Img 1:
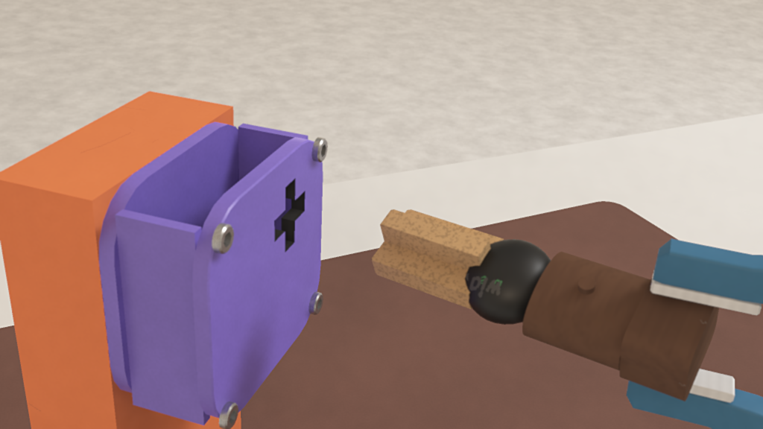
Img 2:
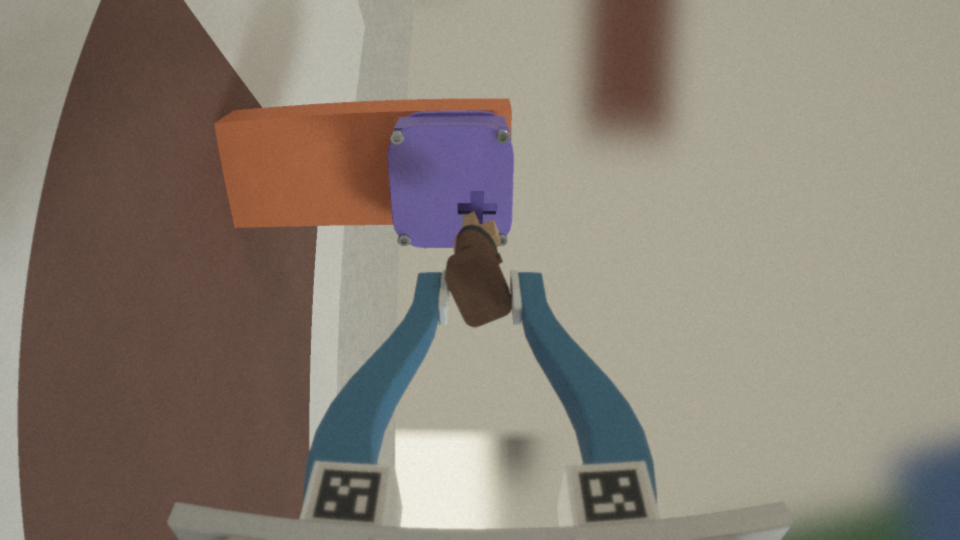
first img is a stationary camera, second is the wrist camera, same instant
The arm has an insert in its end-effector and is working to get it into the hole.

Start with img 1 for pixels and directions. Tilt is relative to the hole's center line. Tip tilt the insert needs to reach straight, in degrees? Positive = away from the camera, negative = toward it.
-12.1°
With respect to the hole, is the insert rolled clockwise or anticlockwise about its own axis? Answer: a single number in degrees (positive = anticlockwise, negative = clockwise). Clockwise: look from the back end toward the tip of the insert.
+23.0
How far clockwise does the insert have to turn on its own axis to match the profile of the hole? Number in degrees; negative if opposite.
+23.0
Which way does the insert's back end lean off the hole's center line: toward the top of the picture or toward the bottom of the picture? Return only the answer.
Down
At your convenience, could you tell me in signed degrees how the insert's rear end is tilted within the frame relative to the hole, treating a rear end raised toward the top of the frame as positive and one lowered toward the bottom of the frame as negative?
-5.9°
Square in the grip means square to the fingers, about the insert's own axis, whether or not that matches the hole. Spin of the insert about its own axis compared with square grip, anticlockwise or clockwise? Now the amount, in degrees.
Anticlockwise, 23.1 degrees
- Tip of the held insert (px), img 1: [391, 240]
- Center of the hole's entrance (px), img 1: [290, 215]
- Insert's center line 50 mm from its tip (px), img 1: [578, 304]
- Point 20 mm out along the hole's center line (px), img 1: [361, 231]
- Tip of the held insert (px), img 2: [476, 232]
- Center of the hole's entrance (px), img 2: [476, 208]
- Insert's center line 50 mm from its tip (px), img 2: [477, 265]
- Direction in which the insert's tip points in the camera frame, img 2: [-0.01, -0.31, 0.95]
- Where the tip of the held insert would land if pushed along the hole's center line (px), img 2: [477, 205]
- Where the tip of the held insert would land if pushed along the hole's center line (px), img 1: [287, 218]
